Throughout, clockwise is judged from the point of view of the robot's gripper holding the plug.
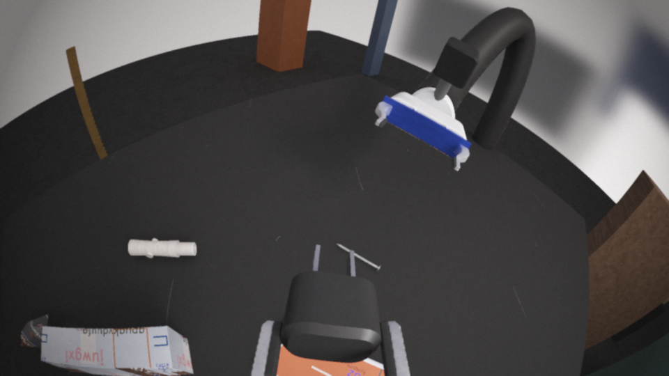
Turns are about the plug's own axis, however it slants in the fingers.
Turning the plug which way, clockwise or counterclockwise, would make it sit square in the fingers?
counterclockwise
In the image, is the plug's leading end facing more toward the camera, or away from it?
away
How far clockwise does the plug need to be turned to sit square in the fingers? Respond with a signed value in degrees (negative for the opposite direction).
-11
